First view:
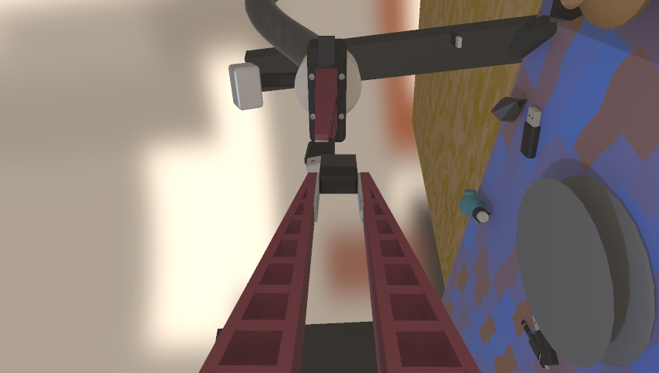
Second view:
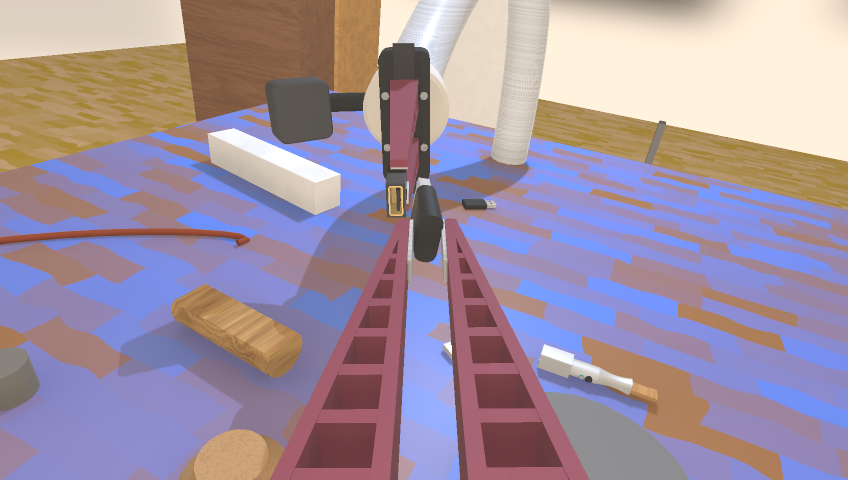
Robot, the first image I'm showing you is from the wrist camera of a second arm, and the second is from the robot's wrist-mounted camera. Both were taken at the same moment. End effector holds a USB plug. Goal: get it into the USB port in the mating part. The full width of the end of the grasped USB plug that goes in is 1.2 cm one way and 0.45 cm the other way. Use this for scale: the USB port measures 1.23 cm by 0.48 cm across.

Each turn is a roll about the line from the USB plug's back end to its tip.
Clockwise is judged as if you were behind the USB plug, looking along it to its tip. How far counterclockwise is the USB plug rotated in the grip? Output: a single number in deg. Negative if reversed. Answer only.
-12
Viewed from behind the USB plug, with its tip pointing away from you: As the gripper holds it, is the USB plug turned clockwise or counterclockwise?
Clockwise
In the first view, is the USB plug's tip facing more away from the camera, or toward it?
Toward
